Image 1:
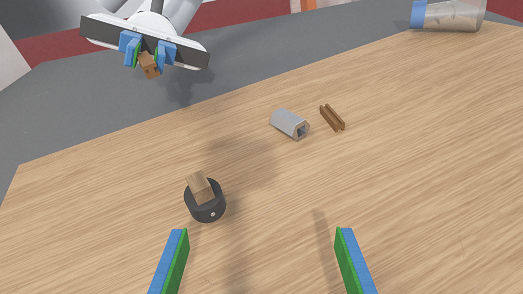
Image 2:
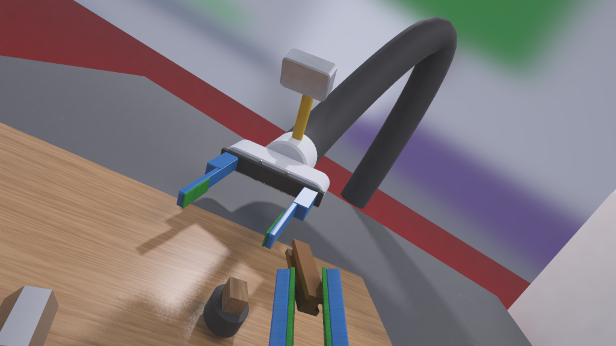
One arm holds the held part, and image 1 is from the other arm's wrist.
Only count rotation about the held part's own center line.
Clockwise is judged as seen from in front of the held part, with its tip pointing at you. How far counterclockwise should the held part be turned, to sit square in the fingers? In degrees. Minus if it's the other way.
-32
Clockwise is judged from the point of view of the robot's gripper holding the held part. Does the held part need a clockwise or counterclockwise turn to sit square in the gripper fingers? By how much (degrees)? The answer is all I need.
Counterclockwise, 32°
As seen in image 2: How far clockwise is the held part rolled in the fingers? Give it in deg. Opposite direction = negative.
32
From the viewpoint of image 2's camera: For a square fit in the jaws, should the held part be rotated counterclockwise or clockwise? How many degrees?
Counterclockwise, 32°
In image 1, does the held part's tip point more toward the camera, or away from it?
Toward
